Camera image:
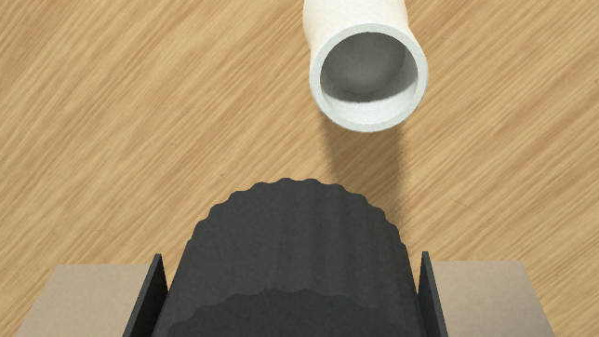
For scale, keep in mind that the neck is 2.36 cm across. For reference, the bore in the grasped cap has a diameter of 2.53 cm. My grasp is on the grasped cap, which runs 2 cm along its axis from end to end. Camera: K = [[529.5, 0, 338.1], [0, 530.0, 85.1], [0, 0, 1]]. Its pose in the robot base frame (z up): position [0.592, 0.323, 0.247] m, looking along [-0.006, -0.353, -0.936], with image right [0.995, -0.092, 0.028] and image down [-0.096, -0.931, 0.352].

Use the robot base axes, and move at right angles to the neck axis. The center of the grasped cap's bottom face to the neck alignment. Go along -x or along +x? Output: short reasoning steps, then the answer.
Move right ≈ 13.6 mm, along [1.00, -0.04, 0.00]
Move to the far side ≈ -13.8 mm, along [-0.04, -1.00, 0.00]
x: 13.6 × 1.0 + -13.8 × -0.04 = 14.2 mm
Answer: +x
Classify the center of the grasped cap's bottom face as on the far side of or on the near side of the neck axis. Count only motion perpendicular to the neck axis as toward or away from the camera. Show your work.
Leading end at (296, 276), neck at (369, 79)
Gap along the axis ≈ 38.9 mm
Pushed straight on, it lands at (305, 146)
Its miss has a component of 62.7 px to the far side
Scale that way ≈ 4.56 px/mm
Offset = 62.7 / 4.56 = 13.8 mm
Answer: Far side
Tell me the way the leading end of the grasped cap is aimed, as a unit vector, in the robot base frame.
[0.00, 0.00, -1.00]
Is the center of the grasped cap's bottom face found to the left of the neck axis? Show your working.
Leading end at (296, 276), neck at (369, 79)
Gap along the axis ≈ 38.9 mm
Pushed straight on, it lands at (305, 146)
Its miss has a component of 67.7 px left
Scale that way ≈ 4.97 px/mm
Offset = 67.7 / 4.97 = 13.6 mm
Answer: Yes
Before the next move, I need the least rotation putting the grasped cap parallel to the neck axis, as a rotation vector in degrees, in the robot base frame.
[0, 0, 0]
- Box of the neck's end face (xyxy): [312, 23, 426, 131]
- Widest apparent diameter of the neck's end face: 115 px
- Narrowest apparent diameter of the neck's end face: 107 px
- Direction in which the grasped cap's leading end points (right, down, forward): [-0.03, -0.35, 0.94]
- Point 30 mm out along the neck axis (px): (386, 150)
